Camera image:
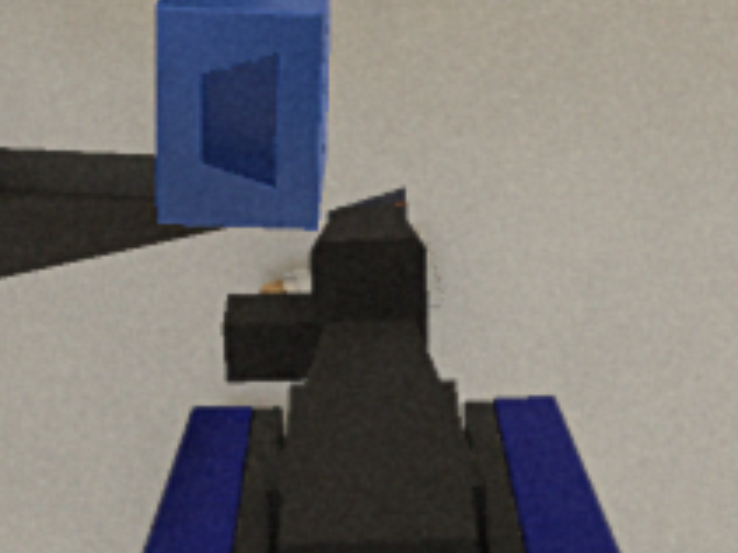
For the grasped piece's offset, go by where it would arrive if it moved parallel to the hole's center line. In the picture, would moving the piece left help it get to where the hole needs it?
Yes
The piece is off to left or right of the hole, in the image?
Right
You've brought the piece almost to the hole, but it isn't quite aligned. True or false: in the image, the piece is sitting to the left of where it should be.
False
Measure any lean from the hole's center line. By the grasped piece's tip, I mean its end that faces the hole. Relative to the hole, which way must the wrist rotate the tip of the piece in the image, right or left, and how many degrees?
Right, 2 degrees
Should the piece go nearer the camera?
Yes
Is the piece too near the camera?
No
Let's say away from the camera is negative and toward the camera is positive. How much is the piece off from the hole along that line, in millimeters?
-7.7 mm
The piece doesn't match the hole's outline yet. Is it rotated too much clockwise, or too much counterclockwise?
It's rotated too much counterclockwise.
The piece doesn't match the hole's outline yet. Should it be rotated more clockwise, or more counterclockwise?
It should be rotated more clockwise.
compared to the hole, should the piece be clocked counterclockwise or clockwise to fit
clockwise
